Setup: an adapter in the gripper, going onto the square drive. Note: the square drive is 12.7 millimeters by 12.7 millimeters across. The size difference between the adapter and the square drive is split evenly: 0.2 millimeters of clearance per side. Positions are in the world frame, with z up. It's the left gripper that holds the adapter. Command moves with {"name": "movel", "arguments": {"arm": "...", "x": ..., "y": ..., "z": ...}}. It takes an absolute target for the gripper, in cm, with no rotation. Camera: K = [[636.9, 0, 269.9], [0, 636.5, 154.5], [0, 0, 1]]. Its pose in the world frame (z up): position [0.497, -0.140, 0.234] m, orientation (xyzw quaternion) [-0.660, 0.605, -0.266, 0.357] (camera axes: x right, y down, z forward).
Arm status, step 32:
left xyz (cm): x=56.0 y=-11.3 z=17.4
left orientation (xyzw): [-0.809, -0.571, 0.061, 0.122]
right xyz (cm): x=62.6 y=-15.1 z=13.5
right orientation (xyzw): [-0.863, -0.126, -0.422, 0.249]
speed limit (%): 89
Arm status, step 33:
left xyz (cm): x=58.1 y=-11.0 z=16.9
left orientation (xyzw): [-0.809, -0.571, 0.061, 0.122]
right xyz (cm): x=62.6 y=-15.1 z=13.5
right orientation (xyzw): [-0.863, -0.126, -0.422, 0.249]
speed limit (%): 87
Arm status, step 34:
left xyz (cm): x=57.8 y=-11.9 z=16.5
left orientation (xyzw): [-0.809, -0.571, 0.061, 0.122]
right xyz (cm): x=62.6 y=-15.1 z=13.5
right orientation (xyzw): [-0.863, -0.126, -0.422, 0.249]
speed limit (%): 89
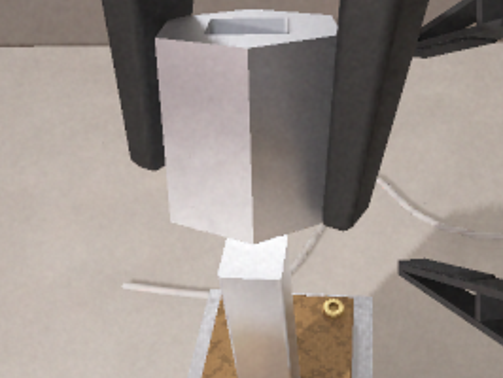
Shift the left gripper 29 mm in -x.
{"name": "movel", "arguments": {"arm": "left", "x": 54.9, "y": -11.9, "z": 16.5}}

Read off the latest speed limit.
89%
